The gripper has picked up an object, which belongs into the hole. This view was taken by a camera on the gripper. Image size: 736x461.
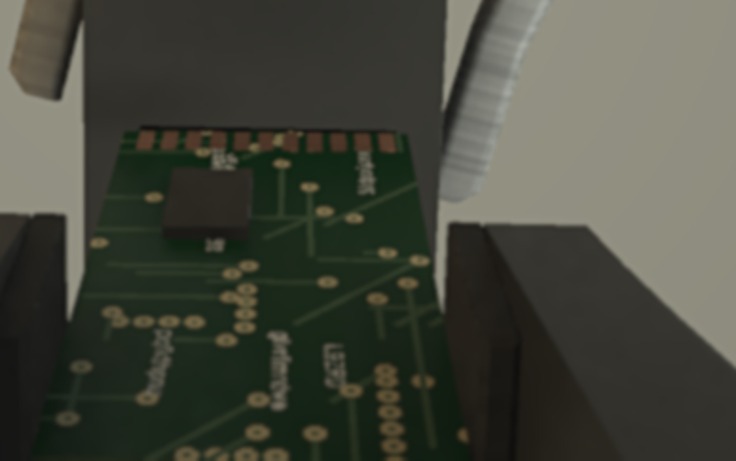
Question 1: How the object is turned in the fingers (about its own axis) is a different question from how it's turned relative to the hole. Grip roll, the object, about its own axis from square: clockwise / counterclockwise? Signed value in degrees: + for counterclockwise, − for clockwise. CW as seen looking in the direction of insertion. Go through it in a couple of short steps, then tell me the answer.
Across its tip, its midline runs from (125, 138) to (407, 141)
Square in the fingers, that would run from (125, 136) to (407, 143)
So it's rolled about 1° counterclockwise
=> +1
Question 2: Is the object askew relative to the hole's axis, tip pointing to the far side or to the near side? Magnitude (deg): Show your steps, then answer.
Tip at (265, 139)
30 mm back along its center line: (256, 323)
If it were straight, that would be at (264, 305)
The difference has a component of 17.9 px to the far side
At about 14.42 px/mm, that's 17.9 / 14.42 = 1.2 mm
Its tail end leans asin(1.2 / 30) = 2° that way, so its tip points to the near side
=> Near side, 2°
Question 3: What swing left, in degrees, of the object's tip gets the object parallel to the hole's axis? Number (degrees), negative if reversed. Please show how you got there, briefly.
Tip at (265, 139)
30 mm back along its center line: (256, 323)
If it were straight, that would be at (264, 305)
The difference has a component of 7.9 px left
At about 15.54 px/mm, that's 7.9 / 15.54 = 0.5 mm
Its tail end leans asin(0.5 / 30) = 1° that way, so its tip points right
=> +1
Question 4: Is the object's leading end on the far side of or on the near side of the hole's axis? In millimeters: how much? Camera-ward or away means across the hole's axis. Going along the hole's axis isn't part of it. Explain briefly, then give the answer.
Tip at (265, 139), hole at (266, 137)
Gap along the axis ≈ 11.2 mm
Pushed straight in, it lands at (266, 96)
Its miss has a component of 41.1 px to the near side
Scale that way ≈ 10.32 px/mm
Offset = 41.1 / 10.32 = 4.0 mm
=> Near side, 4.0 mm
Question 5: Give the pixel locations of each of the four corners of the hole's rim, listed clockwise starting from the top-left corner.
(135, 125), (396, 130), (396, 150), (135, 144)
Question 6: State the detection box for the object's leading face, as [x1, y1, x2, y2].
[124, 129, 407, 150]
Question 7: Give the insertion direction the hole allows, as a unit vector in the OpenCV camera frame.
[0.01, -0.19, 0.98]
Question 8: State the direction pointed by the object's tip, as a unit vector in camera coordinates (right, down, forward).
[0.03, -0.23, 0.97]
